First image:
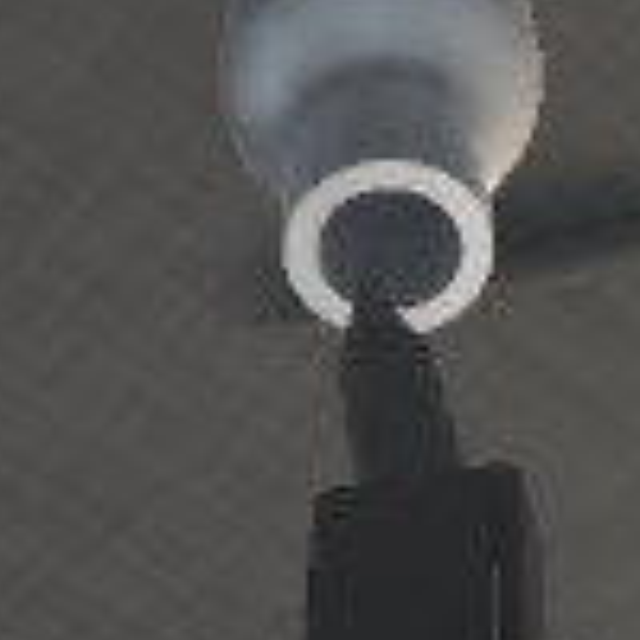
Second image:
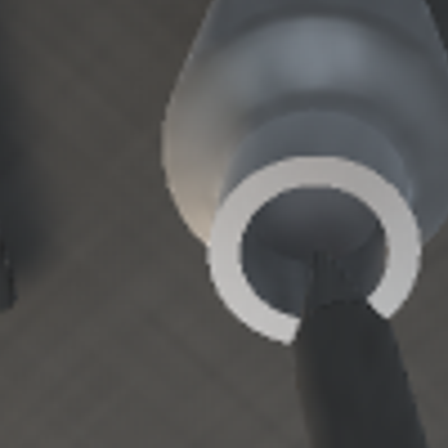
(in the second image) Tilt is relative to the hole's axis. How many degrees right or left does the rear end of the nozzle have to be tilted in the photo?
6° left.

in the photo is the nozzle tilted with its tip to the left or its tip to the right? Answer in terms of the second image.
left

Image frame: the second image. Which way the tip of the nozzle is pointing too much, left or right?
It points too much to the left.

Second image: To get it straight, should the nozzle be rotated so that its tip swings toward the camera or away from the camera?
Away from the camera

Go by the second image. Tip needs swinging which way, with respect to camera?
Away from the camera.

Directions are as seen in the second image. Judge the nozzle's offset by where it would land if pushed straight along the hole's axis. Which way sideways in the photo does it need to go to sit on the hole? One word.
left

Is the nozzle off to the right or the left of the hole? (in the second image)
It's off to the right.

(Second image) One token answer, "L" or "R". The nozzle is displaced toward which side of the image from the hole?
R

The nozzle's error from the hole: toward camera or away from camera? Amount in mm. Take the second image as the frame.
Toward camera, 2 mm.

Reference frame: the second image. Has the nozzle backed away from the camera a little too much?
No
